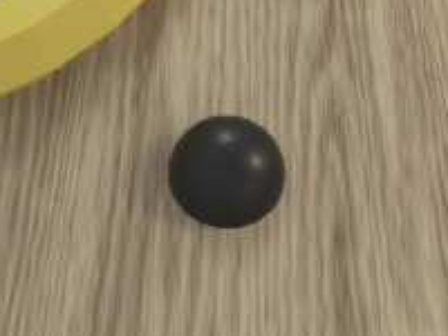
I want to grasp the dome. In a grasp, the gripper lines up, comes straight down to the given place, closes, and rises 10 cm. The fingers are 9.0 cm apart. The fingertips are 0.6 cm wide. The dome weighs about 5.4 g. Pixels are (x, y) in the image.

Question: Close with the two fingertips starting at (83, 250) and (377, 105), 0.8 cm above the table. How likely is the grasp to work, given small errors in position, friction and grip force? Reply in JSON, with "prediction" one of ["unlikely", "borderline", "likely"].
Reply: {"prediction": "borderline"}
